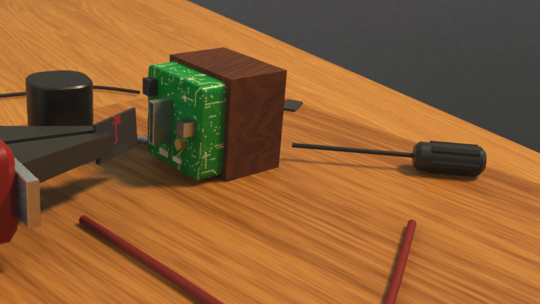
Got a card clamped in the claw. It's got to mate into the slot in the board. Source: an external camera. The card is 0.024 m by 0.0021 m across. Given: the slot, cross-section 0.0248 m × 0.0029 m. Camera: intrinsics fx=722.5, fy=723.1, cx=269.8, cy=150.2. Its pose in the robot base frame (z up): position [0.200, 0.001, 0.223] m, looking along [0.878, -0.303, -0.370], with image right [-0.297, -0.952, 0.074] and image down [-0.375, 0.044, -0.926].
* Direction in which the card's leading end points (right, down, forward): [0.55, -0.34, 0.76]
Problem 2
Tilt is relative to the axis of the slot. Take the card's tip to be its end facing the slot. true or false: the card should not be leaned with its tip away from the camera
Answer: true
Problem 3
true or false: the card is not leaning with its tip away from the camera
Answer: false
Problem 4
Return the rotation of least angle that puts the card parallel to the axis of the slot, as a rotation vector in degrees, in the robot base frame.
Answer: [4, 2, -15]
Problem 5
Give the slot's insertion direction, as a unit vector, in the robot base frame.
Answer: [0.41, -0.91, 0.00]
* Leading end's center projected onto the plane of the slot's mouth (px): (151, 123)
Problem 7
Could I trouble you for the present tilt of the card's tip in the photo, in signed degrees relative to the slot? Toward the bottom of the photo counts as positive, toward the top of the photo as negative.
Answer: -10°
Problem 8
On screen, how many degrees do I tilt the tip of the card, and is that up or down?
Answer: 10°, down
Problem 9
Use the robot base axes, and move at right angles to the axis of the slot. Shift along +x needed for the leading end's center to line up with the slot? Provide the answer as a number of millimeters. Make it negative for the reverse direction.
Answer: 0
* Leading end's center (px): (135, 126)
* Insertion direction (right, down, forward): [0.75, -0.19, 0.64]
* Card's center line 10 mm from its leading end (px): (123, 132)
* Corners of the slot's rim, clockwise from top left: (150, 103), (152, 104), (152, 143), (149, 142)
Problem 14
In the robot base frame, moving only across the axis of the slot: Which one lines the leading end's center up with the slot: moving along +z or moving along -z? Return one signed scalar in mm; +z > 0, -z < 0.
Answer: 0
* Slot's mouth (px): (151, 123)
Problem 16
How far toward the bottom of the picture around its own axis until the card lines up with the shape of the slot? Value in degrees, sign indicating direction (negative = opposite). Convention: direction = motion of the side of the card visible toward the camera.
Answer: 0
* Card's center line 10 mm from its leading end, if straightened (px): (120, 129)
